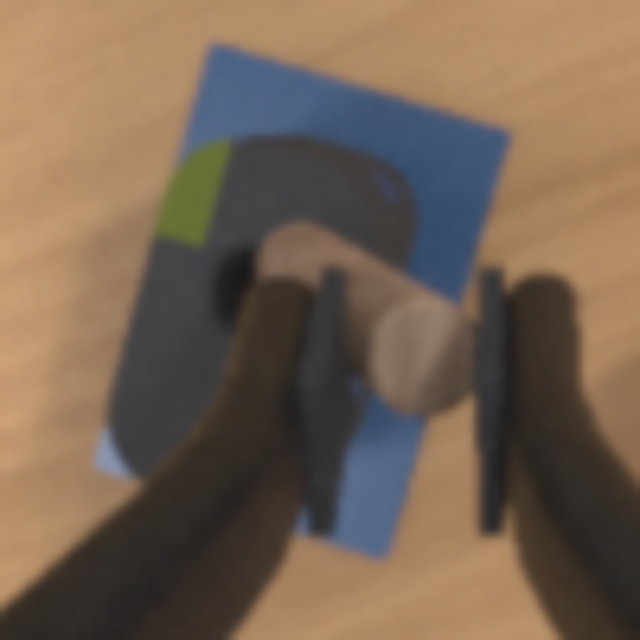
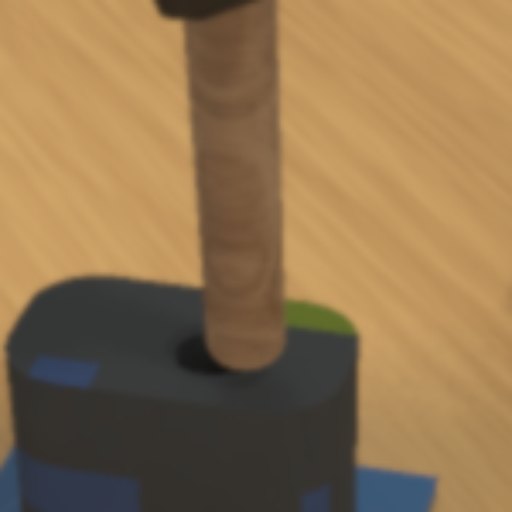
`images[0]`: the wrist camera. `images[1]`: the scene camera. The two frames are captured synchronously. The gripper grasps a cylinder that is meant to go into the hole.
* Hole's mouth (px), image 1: (251,293)
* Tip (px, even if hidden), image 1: (299,264)
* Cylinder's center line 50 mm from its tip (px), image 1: (377,322)
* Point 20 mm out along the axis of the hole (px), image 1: (202,310)
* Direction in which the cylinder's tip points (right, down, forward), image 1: [-0.24, -0.10, 0.97]
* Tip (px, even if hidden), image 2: (246,339)
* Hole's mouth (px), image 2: (214,348)
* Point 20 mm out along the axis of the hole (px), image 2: (210,200)
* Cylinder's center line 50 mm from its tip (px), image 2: (231,36)
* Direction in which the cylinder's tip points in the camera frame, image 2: [-0.01, 0.41, 0.91]
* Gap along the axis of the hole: 5.6 mm
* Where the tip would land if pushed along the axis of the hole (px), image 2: (247,379)
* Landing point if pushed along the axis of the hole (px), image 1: (311,261)

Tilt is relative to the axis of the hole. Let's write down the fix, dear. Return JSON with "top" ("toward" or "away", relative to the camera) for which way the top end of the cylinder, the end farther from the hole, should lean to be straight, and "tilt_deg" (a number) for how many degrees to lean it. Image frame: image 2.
{"top": "away", "tilt_deg": 21}

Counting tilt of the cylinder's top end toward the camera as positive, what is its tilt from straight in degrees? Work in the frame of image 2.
21°

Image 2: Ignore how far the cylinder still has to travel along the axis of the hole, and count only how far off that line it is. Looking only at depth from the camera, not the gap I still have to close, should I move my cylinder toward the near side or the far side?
Toward the far side.

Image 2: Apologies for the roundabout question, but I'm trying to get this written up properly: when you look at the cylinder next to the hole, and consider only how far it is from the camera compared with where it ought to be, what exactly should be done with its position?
Move it farther from the camera

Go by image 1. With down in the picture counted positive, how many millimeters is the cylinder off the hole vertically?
-3.7 mm

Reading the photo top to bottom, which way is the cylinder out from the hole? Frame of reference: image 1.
Toward the top

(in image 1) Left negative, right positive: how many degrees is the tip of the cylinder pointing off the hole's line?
-21°

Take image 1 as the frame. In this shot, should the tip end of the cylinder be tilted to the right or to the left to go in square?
It should be tilted to the right.
